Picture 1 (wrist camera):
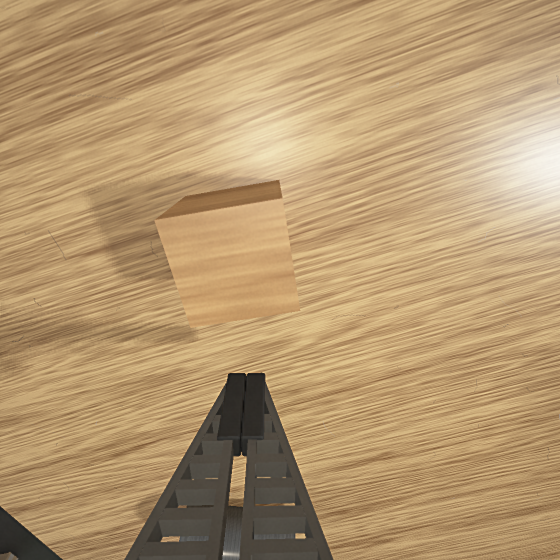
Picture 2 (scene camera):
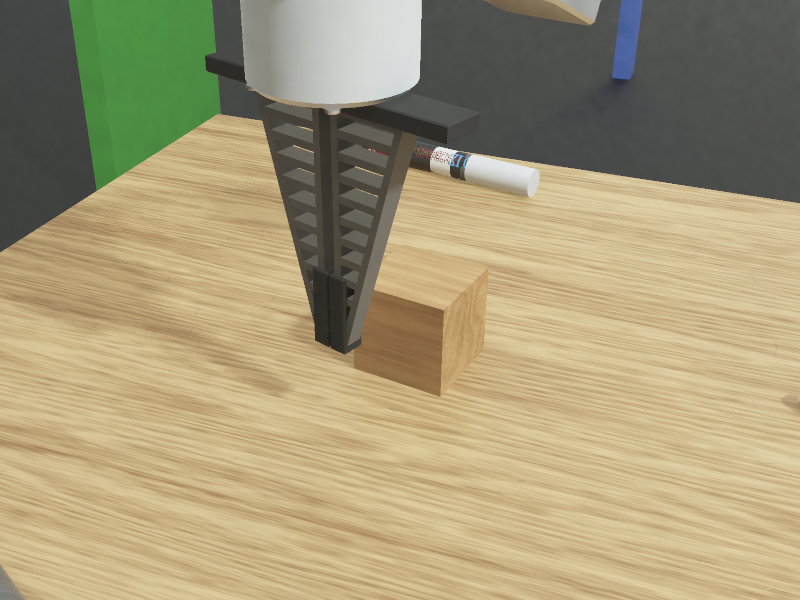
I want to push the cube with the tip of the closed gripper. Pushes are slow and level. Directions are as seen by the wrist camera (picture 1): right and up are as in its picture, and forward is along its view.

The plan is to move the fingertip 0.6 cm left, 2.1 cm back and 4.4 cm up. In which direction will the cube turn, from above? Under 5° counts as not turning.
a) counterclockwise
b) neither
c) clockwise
c
